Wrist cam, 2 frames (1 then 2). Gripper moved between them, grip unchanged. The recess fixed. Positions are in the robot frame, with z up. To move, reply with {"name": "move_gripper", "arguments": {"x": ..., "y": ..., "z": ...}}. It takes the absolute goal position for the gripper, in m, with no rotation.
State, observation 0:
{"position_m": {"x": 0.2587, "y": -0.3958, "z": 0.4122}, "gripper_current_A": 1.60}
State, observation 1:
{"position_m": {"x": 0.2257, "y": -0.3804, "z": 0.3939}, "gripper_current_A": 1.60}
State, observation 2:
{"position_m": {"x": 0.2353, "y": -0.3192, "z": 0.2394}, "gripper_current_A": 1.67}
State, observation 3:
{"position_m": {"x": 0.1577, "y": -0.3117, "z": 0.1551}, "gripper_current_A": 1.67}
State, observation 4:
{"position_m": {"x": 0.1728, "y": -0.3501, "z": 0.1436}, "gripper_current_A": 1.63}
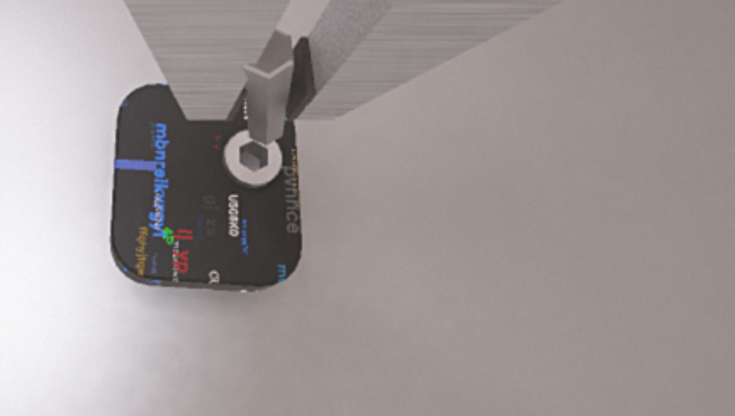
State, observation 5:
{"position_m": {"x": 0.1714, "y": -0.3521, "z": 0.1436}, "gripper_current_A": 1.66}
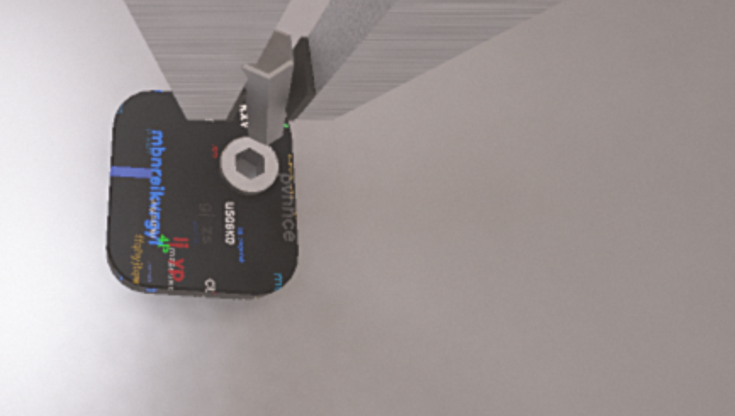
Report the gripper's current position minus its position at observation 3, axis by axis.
{"x": 0.0137, "y": -0.0404, "z": -0.0115}
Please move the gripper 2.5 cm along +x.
{"name": "move_gripper", "arguments": {"x": 0.1964, "y": -0.3521, "z": 0.1436}}
